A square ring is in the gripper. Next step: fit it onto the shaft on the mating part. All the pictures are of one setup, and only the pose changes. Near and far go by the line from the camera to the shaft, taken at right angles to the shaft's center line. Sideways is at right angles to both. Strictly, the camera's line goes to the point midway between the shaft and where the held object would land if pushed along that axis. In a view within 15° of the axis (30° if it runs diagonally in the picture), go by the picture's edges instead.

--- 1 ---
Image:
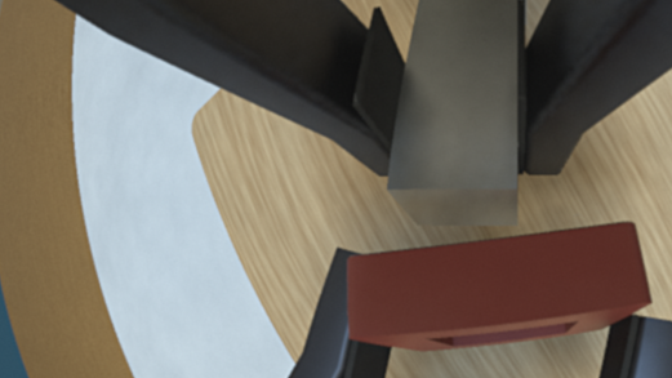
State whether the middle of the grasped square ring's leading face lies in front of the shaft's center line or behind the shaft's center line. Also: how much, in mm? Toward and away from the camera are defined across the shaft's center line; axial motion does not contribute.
1 mm behind
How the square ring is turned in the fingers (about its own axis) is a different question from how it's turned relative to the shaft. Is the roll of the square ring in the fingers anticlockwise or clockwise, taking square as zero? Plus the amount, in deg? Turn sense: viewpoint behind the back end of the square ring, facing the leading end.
1 degree anticlockwise

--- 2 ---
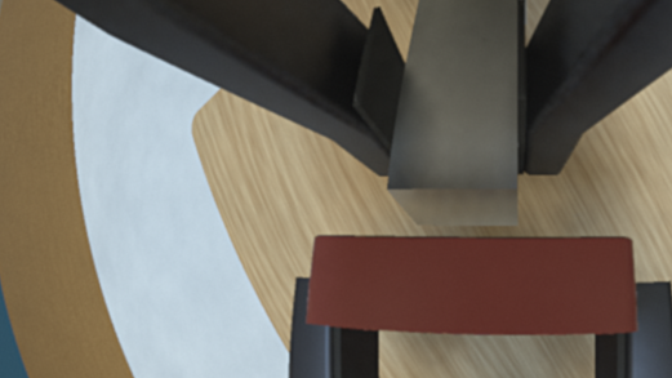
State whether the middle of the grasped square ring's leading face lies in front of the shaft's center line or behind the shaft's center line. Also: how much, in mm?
4 mm in front
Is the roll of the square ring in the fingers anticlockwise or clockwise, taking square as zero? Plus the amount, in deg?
0 degrees

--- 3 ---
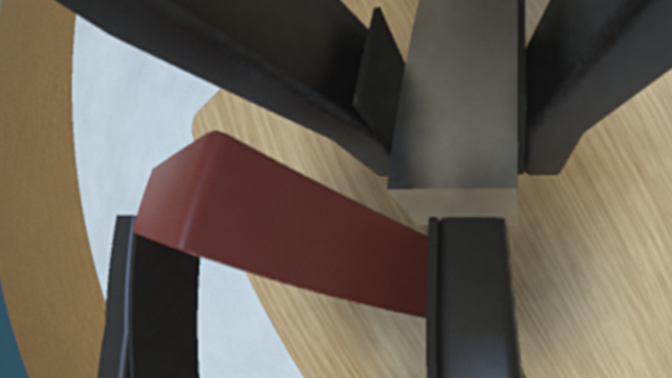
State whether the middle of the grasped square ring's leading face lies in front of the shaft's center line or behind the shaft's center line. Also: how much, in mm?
7 mm in front
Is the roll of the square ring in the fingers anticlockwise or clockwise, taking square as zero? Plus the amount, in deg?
28 degrees anticlockwise

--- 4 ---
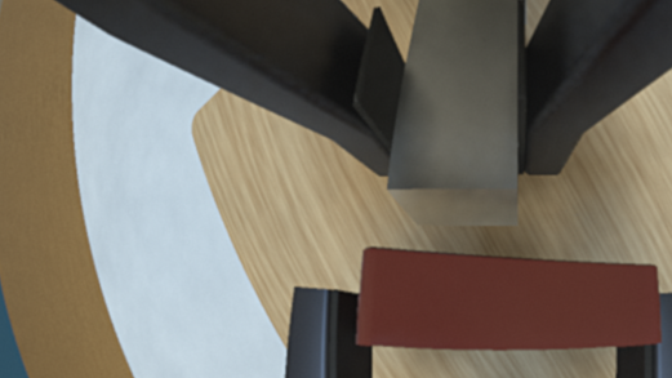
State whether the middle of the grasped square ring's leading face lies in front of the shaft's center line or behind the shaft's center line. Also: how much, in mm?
1 mm in front
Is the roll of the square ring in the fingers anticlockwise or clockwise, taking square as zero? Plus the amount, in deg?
17 degrees clockwise

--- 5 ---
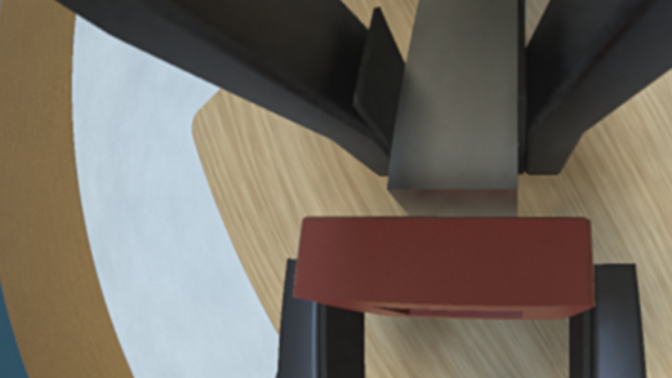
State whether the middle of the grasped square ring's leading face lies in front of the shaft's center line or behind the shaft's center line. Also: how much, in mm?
0 mm
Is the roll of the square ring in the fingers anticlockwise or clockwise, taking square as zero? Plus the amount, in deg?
0 degrees

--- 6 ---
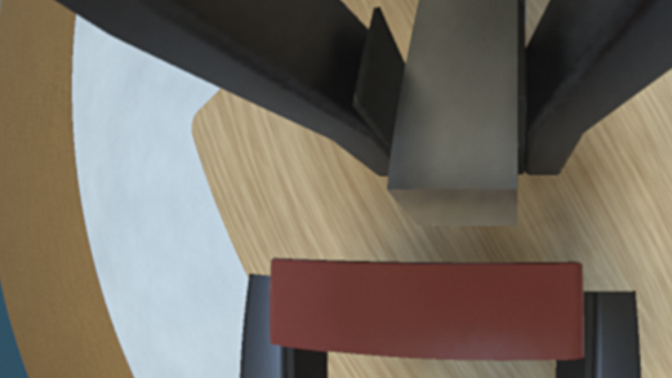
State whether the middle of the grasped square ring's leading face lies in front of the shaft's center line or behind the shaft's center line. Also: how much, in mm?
3 mm in front
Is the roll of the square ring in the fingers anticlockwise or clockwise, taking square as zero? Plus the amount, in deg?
9 degrees anticlockwise

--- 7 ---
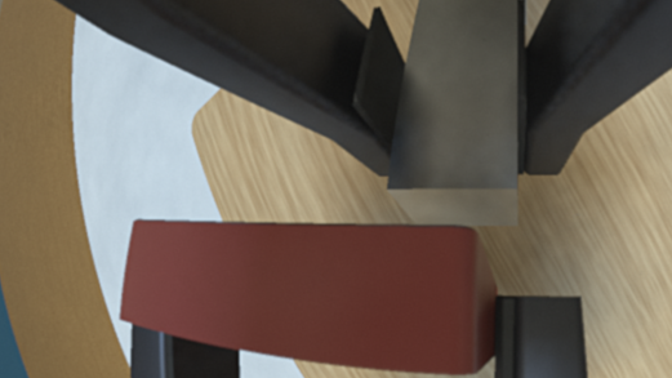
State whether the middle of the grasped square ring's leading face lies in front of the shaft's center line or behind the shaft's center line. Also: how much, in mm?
15 mm in front
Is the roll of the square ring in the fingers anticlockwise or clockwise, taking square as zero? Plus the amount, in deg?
5 degrees anticlockwise

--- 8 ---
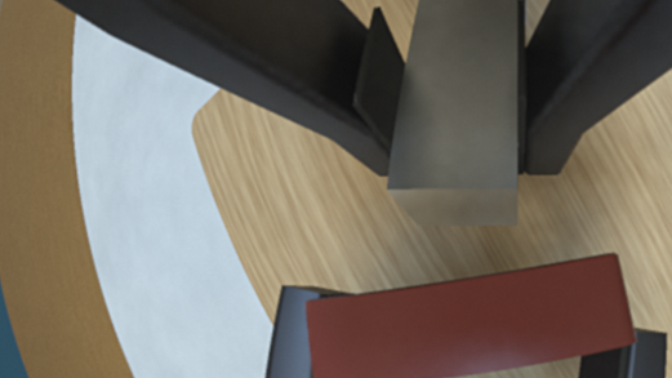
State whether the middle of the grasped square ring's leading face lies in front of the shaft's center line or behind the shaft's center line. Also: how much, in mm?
3 mm in front
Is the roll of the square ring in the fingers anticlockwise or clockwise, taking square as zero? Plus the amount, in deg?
11 degrees anticlockwise
